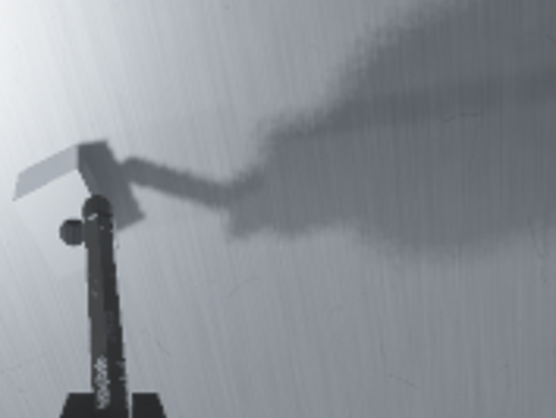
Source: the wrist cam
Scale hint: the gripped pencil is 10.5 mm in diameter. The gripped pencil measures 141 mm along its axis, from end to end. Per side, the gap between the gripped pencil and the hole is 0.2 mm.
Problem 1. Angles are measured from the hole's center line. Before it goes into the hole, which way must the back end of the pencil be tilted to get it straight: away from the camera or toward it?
The back end must be tilted 7.7° toward the camera.
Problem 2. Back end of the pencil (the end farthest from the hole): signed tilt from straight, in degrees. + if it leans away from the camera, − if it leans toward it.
7.7°
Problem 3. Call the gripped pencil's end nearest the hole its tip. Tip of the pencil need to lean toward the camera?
No
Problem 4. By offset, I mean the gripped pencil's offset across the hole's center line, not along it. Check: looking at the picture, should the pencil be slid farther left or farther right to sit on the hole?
Farther left
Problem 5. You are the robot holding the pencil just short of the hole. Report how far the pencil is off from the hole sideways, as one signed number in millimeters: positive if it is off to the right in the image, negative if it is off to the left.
+8.7 mm
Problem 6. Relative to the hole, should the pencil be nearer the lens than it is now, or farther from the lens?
Farther
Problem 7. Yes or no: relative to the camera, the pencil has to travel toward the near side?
No
